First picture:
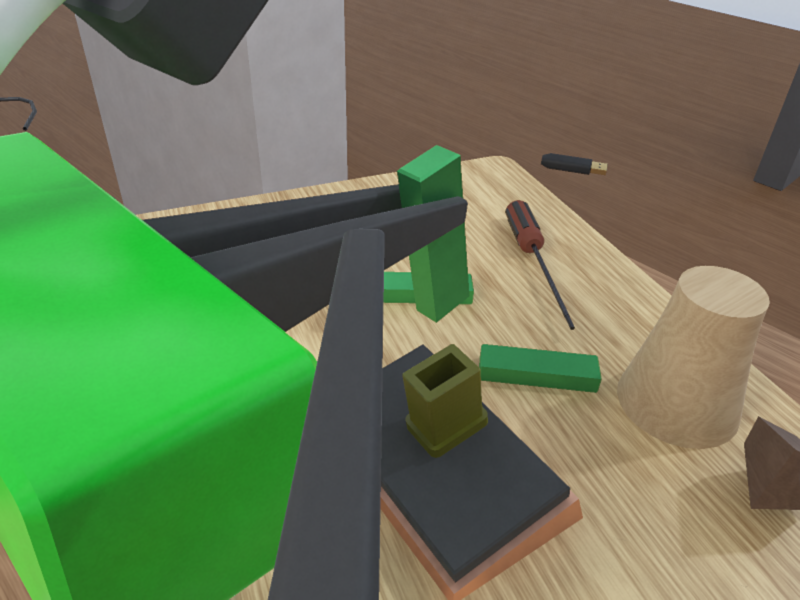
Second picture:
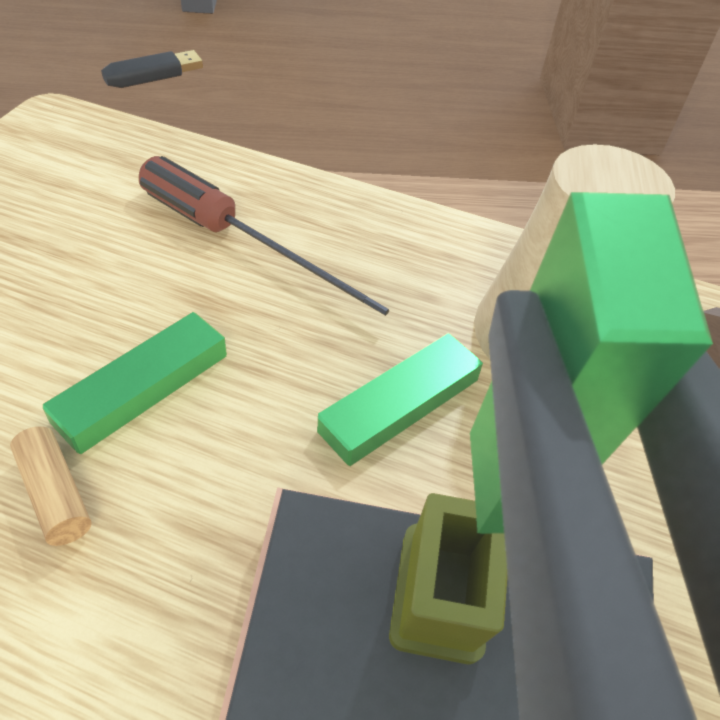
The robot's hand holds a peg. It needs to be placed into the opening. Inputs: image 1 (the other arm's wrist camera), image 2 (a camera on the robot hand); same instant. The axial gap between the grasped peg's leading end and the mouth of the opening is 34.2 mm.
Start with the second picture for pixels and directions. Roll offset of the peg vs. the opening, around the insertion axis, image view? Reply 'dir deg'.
ccw 10.1
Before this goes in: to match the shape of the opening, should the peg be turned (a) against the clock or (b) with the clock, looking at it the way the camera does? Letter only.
b
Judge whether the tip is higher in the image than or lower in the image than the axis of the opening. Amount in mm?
Higher, 4 mm
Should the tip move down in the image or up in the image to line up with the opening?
Down
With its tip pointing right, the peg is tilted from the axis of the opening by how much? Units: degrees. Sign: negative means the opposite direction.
0.0
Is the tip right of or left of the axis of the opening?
Right
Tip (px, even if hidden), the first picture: (443, 304)
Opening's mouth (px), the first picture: (441, 371)
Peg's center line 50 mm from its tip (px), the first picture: (431, 189)
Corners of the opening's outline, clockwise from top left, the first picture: (414, 374), (451, 352), (467, 367), (430, 391)
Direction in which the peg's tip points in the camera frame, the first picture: [0.12, 0.72, 0.69]
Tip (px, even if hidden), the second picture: (502, 483)
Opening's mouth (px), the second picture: (463, 558)
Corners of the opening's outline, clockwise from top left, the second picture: (443, 512), (493, 521), (485, 608), (433, 598)
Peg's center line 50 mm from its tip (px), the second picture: (603, 317)
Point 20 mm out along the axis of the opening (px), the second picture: (482, 530)
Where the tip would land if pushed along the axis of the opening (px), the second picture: (467, 540)
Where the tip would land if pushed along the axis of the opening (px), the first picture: (449, 366)
